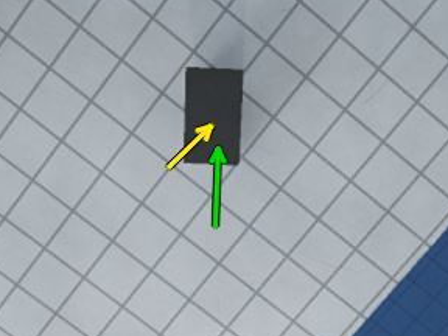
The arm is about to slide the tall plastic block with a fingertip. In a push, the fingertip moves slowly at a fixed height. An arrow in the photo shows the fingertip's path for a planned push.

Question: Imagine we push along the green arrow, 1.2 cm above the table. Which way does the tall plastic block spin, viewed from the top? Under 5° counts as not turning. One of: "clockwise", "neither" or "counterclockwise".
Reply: neither

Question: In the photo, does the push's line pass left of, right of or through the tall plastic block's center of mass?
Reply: Through it

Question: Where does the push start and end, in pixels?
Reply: From (215, 225) to (218, 148)
